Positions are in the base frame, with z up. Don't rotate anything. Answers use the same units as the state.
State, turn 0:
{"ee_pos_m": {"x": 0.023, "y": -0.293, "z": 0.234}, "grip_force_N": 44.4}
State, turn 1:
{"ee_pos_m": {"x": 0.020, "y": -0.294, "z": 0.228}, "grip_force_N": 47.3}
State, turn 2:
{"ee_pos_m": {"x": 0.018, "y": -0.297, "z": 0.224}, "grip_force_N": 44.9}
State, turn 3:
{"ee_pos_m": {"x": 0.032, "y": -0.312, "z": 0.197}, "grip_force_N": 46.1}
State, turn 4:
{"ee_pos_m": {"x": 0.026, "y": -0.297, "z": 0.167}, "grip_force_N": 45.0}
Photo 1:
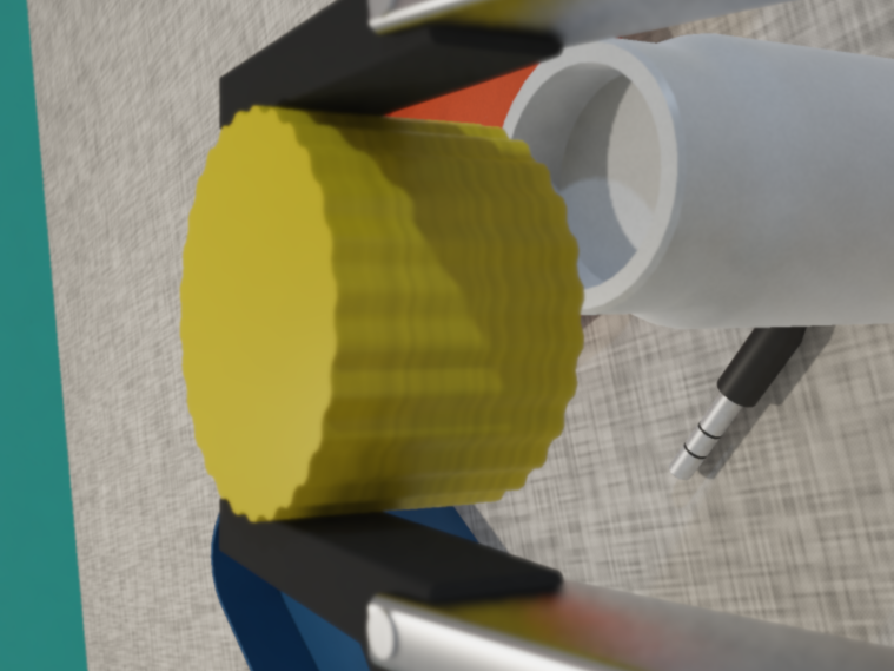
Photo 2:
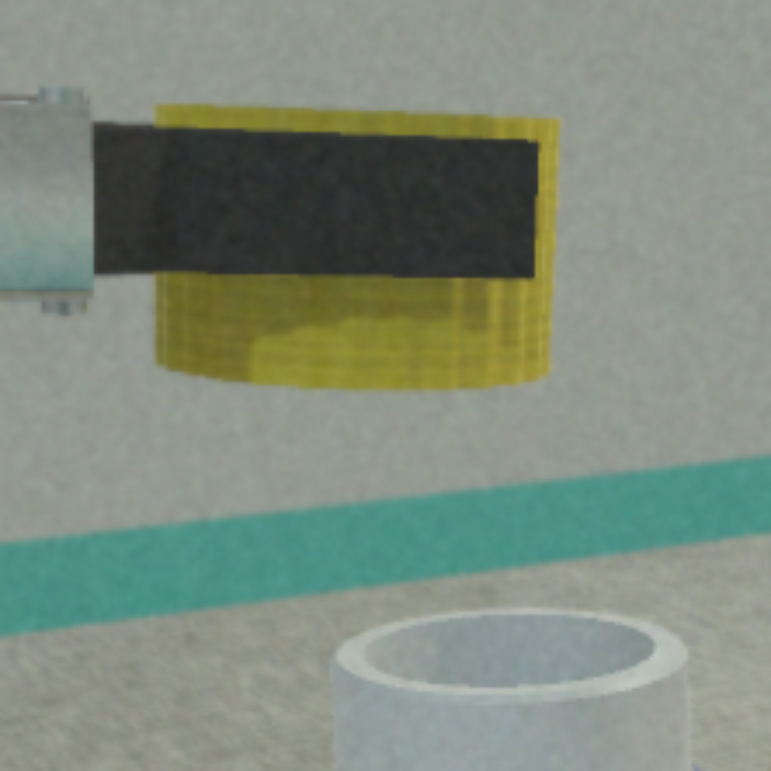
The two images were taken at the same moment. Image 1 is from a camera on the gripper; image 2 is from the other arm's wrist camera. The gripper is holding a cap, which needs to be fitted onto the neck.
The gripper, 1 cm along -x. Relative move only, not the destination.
{"x": -0.010, "y": 0.000, "z": 0.000}

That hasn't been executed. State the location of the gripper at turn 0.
{"x": 0.023, "y": -0.293, "z": 0.234}
